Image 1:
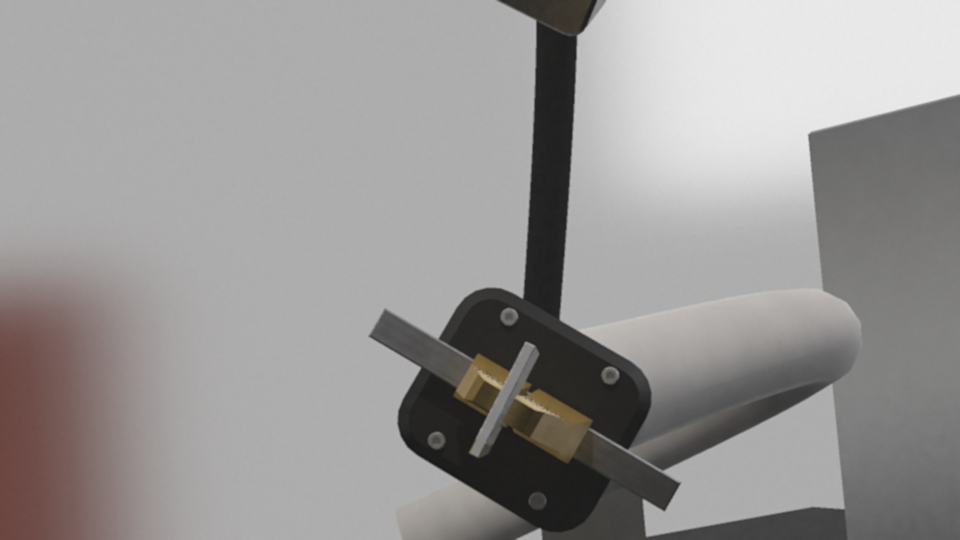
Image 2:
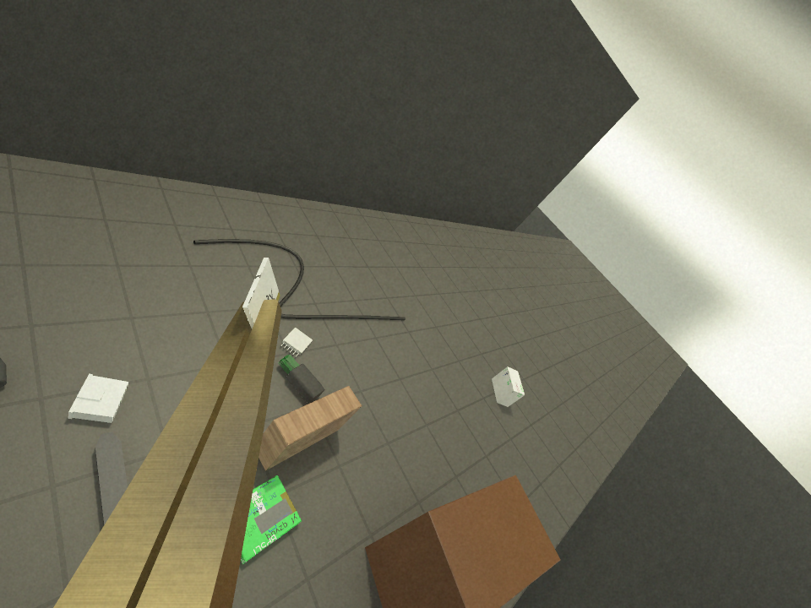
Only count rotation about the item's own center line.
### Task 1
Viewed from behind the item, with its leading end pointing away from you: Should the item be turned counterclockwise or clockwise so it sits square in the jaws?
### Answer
Counterclockwise
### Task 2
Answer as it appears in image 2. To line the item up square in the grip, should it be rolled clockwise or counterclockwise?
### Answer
Counterclockwise
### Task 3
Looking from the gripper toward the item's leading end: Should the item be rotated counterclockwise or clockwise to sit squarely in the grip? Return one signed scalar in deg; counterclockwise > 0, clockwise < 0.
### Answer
3
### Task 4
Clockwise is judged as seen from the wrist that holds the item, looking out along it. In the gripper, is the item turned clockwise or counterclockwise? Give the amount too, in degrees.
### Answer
Clockwise, 3°
